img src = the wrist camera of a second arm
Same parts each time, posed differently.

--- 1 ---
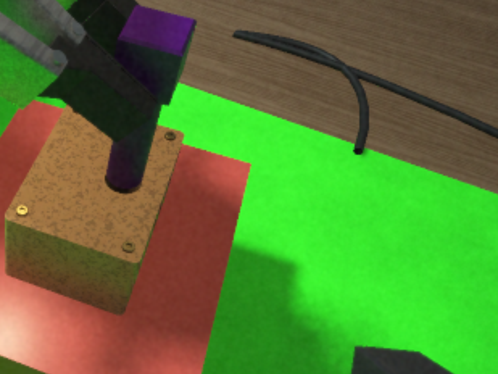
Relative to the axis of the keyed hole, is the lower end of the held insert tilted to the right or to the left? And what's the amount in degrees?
0 degrees
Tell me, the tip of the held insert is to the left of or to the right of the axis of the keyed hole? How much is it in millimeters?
0 mm
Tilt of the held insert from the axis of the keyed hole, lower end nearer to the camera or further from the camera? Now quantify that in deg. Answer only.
0 degrees
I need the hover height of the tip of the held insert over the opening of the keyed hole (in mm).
2 mm

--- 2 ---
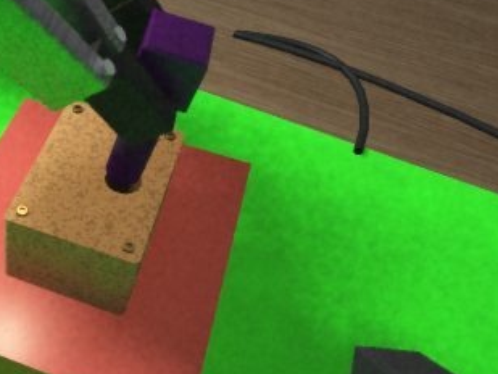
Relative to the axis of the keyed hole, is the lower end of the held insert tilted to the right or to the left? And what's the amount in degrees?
Left, 7 degrees
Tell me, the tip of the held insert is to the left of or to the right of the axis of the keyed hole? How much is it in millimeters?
Left, 1 mm
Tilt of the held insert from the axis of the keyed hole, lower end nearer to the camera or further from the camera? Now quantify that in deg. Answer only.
Further, 4 degrees
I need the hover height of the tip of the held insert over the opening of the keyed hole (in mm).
3 mm

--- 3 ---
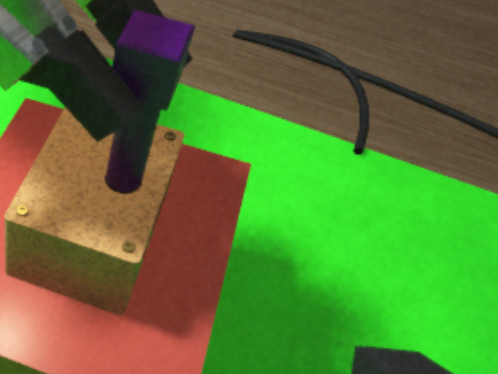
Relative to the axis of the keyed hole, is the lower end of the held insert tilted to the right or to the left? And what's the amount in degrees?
0 degrees
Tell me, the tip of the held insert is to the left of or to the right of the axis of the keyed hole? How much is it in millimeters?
0 mm
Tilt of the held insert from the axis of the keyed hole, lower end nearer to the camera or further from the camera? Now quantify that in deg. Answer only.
0 degrees
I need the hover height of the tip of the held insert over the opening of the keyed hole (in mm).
0 mm

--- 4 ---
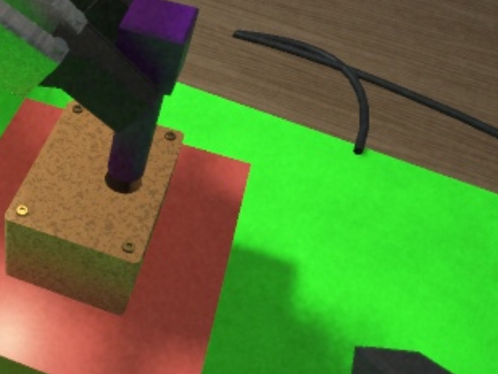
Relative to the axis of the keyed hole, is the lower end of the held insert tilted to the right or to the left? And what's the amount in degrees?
0 degrees
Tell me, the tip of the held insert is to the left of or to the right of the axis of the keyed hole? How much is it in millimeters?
0 mm
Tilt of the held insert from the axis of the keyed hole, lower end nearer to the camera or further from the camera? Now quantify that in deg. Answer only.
0 degrees
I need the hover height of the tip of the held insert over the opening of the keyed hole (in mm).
6 mm

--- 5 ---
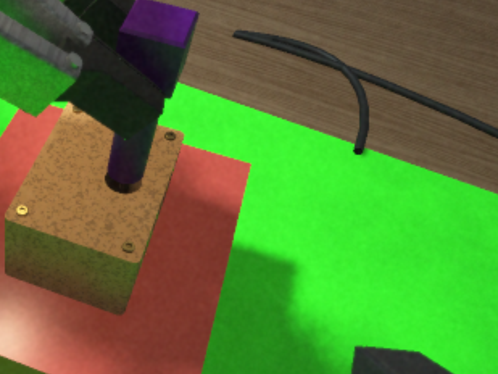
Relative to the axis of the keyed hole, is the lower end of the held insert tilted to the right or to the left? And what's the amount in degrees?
0 degrees
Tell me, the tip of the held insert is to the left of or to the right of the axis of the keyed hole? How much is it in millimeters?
0 mm
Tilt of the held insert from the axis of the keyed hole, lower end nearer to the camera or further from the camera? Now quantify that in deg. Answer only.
0 degrees
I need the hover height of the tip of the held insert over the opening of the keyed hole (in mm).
5 mm

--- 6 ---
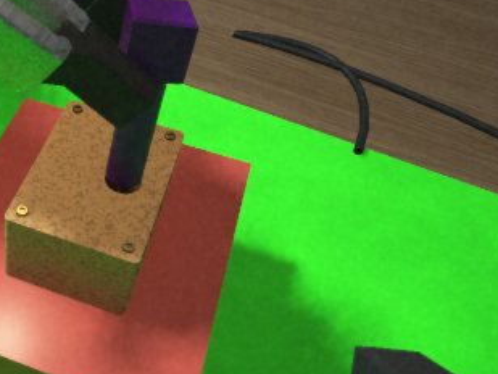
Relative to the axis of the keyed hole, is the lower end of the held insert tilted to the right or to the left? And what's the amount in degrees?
Left, 1 degree
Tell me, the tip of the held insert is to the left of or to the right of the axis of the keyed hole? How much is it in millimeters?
0 mm
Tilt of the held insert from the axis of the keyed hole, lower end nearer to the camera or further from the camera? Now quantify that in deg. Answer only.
Nearer, 10 degrees
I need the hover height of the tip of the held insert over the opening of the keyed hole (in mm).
4 mm
